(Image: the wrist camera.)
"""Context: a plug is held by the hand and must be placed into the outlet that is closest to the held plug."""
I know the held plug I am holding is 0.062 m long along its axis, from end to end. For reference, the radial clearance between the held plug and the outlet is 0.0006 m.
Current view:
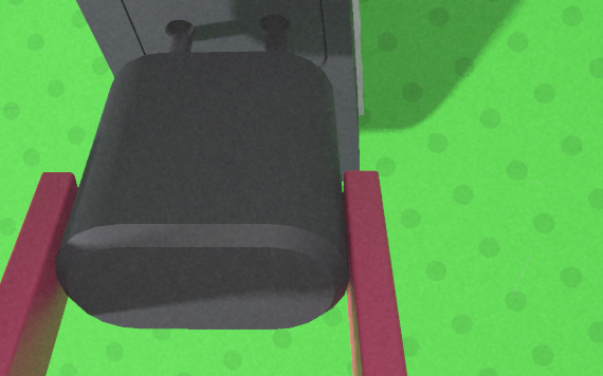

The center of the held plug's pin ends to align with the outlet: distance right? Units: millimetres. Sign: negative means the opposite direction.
-1

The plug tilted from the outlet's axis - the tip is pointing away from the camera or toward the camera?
Away

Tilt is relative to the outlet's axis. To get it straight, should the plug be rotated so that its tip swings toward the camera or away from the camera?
Toward the camera

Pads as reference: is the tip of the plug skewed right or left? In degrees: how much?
0 degrees

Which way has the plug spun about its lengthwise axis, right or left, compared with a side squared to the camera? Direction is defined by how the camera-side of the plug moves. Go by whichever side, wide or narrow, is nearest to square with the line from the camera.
Left

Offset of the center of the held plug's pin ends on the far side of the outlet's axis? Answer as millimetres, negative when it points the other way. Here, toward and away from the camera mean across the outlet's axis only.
2

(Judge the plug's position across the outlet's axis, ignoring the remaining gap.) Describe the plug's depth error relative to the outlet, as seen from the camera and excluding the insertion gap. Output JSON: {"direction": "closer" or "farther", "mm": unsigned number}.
{"direction": "farther", "mm": 2}
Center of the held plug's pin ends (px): [229, 38]
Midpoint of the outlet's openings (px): [227, 28]
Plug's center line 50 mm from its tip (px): [207, 224]
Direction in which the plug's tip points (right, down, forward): [0.03, -0.63, 0.78]
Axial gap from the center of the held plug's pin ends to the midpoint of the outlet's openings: 1 mm
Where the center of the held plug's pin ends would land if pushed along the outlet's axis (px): [229, 35]
